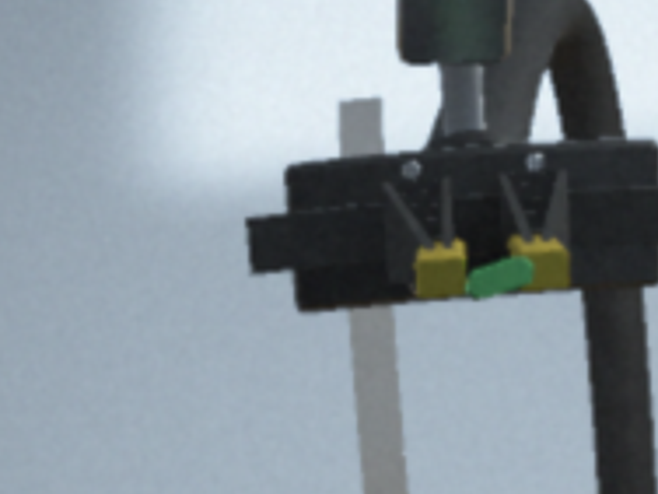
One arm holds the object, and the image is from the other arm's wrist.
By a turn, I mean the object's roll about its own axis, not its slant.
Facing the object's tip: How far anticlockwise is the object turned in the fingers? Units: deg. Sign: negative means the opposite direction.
15
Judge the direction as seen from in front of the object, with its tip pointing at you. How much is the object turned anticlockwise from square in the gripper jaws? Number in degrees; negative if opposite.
15
